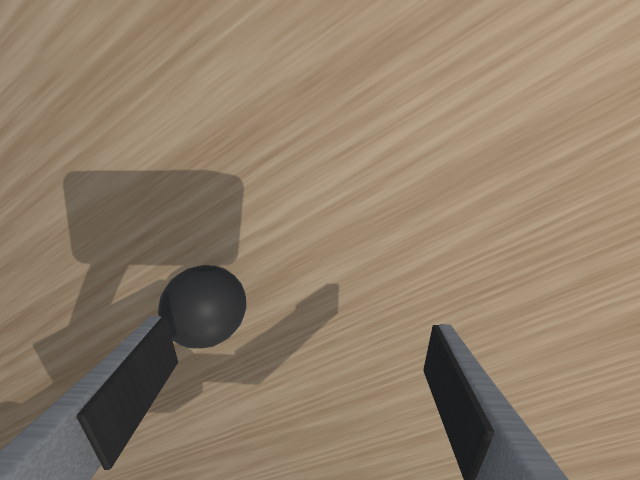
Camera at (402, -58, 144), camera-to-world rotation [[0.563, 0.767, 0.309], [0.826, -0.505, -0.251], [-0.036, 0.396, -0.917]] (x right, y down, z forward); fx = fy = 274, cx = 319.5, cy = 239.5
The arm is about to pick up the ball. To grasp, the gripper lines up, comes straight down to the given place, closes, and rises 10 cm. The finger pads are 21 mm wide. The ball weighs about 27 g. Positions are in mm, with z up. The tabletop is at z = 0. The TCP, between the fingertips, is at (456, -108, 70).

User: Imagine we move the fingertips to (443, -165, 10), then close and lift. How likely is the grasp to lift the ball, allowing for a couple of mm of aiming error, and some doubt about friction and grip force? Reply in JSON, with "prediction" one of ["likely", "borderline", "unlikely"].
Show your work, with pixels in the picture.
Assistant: Open fingertips: (144, 292) and (294, 296)
Their height above the table: 10 mm
Way in: clear.
The fingers overlap it by 34 mm from their tips.
Width at the pads: 44 mm
Once gripped, the pads press on it head-on.
Weight: about 27 g
Center of mass: (204, 305), 1 mm horizontally from the middle of where it's gripped
The pads can hold that.
Answer: {"prediction": "likely"}
